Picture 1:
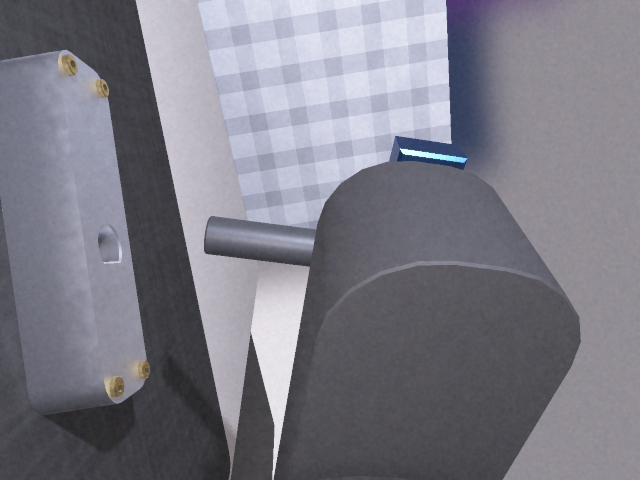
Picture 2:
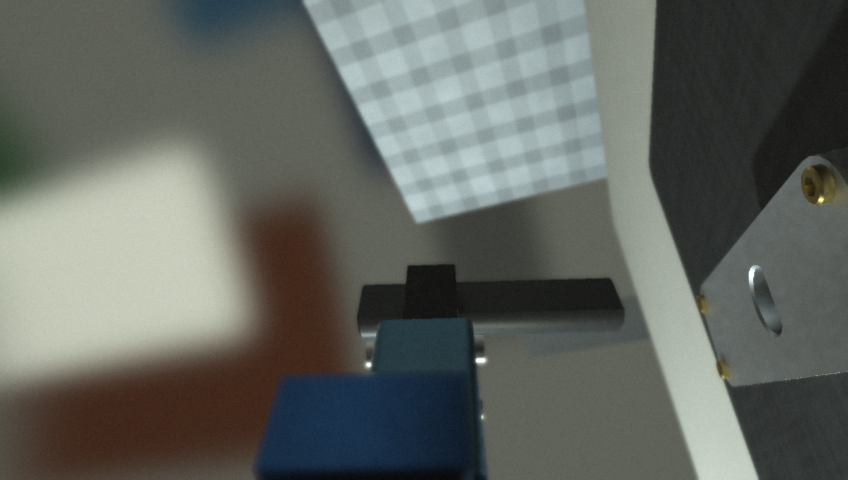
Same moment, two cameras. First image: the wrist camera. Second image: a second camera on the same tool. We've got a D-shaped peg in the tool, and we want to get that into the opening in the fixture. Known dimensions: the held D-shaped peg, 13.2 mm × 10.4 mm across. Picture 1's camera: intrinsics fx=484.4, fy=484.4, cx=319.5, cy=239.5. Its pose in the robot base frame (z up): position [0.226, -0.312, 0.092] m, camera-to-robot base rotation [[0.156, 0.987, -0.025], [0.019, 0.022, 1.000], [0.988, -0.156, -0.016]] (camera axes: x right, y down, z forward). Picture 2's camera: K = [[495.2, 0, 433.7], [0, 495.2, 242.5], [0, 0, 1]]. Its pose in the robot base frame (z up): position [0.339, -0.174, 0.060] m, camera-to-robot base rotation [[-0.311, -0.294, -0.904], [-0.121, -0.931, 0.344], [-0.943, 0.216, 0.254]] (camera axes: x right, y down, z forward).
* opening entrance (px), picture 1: (110, 247)
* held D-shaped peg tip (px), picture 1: (207, 235)
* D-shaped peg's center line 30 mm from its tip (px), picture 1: (297, 246)
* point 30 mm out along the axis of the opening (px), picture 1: (202, 232)
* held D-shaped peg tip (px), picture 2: (616, 304)
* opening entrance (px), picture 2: (764, 300)
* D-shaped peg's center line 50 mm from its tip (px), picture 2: (406, 309)
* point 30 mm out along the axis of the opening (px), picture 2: (622, 324)
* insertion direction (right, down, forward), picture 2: [0.94, -0.22, -0.25]
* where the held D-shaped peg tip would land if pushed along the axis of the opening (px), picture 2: (758, 279)
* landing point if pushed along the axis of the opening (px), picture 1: (117, 249)
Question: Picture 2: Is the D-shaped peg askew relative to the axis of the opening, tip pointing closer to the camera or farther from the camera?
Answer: farther
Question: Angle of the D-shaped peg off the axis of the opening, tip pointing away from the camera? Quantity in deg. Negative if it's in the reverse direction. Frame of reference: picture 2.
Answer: 15
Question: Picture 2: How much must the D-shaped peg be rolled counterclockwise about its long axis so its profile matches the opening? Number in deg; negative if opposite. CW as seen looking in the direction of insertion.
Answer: -34
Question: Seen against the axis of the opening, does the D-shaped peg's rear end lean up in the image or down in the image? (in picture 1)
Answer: down
